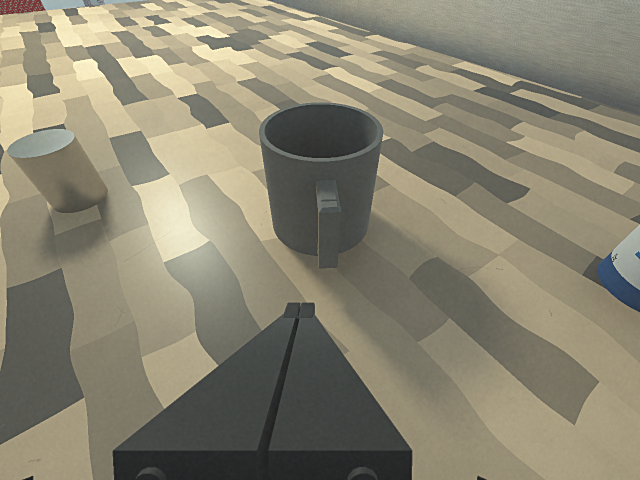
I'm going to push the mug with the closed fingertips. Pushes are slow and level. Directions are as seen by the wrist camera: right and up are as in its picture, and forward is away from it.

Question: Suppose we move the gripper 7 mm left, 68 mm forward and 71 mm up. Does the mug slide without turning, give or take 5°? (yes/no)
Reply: no
